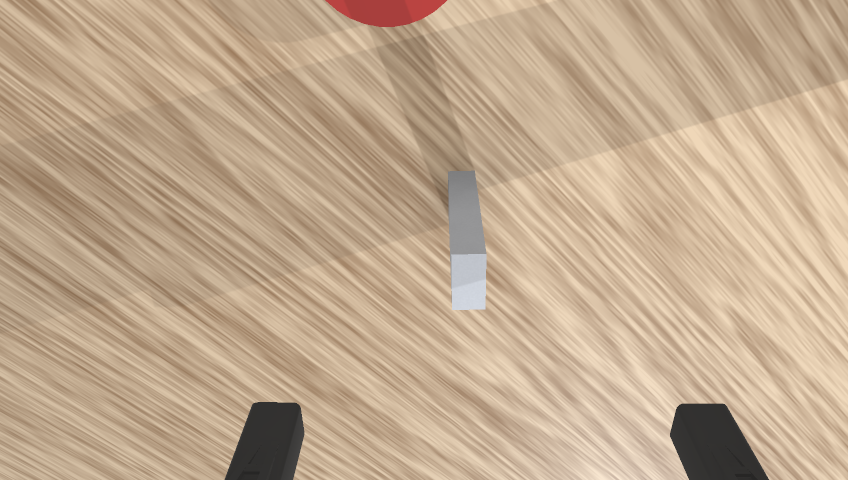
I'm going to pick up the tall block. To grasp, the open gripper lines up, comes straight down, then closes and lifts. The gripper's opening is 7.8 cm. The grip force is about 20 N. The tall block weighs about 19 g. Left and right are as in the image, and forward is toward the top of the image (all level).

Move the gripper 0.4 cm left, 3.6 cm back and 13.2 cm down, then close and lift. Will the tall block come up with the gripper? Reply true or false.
true
